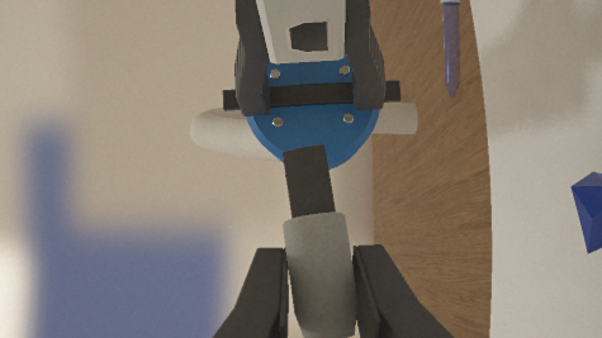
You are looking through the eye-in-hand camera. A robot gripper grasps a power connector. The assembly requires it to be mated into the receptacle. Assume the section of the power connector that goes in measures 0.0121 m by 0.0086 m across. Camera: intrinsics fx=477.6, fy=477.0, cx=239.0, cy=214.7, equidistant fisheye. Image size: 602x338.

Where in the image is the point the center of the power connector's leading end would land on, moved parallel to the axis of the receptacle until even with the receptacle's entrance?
(296, 36)

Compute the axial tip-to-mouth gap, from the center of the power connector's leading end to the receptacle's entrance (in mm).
30.3 mm

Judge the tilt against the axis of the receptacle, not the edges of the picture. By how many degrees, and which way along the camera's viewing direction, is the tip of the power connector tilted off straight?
5° toward the camera

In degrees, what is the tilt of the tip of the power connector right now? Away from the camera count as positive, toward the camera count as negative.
-5°

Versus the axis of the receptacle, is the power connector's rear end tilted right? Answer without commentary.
Yes

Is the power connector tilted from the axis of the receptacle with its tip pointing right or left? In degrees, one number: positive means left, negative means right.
7

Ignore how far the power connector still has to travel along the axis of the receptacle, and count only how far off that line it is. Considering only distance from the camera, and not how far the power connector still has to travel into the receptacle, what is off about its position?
It is too close to the camera

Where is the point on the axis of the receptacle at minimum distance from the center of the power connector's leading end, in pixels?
(316, 155)

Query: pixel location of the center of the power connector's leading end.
(302, 154)

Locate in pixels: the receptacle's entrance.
(309, 37)

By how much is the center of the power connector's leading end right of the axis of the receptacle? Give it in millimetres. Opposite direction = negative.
-3.0

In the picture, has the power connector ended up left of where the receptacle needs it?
Yes

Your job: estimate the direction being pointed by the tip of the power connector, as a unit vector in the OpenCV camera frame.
[-0.13, -0.98, 0.16]

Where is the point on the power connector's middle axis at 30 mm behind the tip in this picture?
(324, 297)

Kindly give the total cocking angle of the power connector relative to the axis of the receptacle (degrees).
8°
